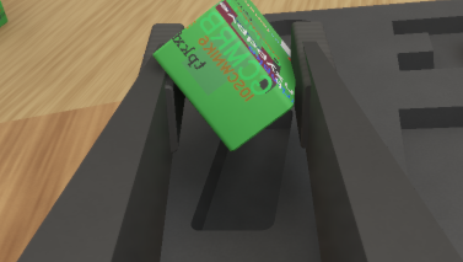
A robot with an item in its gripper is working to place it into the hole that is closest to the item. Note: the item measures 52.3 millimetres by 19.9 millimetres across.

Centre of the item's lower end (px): [269, 99]
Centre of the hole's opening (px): [248, 161]
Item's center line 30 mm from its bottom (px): [204, 17]
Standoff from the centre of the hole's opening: 20.5 mm
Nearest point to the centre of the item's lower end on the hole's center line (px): [237, 104]
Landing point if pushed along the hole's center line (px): [279, 156]

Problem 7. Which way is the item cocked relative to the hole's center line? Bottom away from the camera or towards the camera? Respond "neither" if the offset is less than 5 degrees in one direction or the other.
Towards

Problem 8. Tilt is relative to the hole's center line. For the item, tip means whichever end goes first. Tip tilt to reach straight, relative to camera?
20° away from the camera.

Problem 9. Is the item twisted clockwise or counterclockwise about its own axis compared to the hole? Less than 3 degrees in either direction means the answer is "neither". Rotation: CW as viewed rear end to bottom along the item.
Counterclockwise

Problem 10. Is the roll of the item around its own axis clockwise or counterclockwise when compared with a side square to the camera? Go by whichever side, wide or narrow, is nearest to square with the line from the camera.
Clockwise

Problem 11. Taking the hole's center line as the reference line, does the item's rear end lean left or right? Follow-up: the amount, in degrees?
Left, 28 degrees

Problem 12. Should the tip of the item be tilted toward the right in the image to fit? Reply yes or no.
no
